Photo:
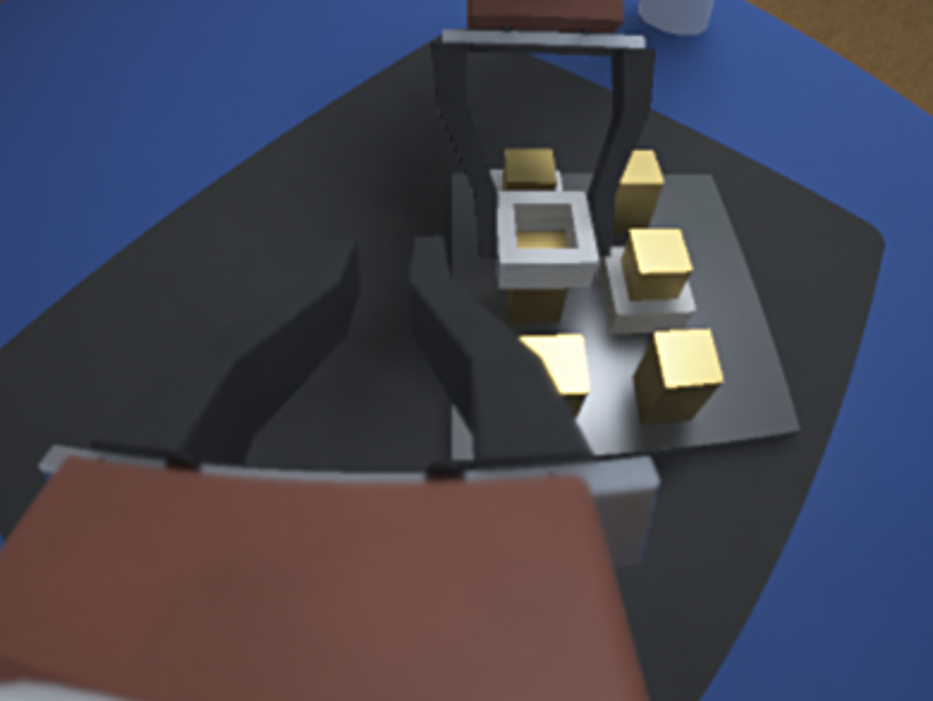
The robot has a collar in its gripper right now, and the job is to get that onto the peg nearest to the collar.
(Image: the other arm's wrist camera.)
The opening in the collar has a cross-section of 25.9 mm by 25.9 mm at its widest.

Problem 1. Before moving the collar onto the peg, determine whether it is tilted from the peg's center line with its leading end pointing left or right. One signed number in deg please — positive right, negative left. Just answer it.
+0.1

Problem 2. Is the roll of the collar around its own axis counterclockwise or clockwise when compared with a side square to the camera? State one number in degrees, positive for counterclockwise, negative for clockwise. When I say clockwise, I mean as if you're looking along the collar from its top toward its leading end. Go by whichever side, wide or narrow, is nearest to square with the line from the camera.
+12.8
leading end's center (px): (540, 251)
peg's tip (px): (541, 251)
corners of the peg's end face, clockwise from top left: (511, 230), (565, 230), (572, 273), (515, 274)
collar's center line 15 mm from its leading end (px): (544, 229)
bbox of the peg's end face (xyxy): [511, 230, 572, 274]
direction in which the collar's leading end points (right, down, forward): [-0.02, 0.69, 0.73]
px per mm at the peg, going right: 2.2
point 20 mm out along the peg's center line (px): (546, 222)
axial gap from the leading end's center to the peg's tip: 0 mm
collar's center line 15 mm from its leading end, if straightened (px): (544, 229)
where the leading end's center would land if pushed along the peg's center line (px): (540, 251)
